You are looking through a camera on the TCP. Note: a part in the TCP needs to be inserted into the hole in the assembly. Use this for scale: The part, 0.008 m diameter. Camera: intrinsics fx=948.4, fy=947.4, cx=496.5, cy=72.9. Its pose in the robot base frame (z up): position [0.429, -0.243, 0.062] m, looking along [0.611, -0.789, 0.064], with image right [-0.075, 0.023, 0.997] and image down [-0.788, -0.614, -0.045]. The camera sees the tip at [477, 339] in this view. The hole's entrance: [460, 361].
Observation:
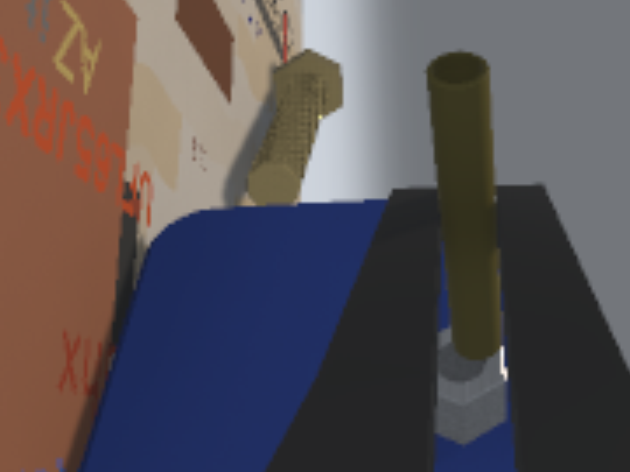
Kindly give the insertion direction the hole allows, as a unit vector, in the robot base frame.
[-0.29, -0.96, 0.00]

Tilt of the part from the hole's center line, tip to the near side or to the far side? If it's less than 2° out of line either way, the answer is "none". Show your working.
If it were straight, the part would be seen about 39° from end-on
It's seen about 38° from end-on
Its rear end leans 39 - 38 = 1° to the near side, so its tip points to the far side
Answer: none

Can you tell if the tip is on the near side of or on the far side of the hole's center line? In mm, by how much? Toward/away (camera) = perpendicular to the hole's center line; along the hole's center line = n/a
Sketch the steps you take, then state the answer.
Tip at [477, 339], hole at [460, 361]
Gap along the axis ≈ 6.4 mm
Pushed straight in, it lands at [477, 365]
Its miss has a component of 4.9 px to the near side
Scale that way ≈ 5.09 px/mm
Offset = 4.9 / 5.09 = 1.0 mm
Answer: near side, 1.0 mm

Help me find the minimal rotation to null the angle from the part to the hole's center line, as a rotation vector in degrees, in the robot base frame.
[2, -1, -1]

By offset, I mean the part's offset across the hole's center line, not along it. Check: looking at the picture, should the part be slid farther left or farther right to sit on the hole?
Farther left

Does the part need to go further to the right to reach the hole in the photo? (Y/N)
N
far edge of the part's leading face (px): [476, 319]
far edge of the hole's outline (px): [459, 340]
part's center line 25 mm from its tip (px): [469, 226]
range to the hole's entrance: 16.1 cm
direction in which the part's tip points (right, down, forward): [0.03, 0.81, 0.59]
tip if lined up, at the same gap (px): [459, 335]
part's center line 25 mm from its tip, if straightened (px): [475, 225]
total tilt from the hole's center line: 2°
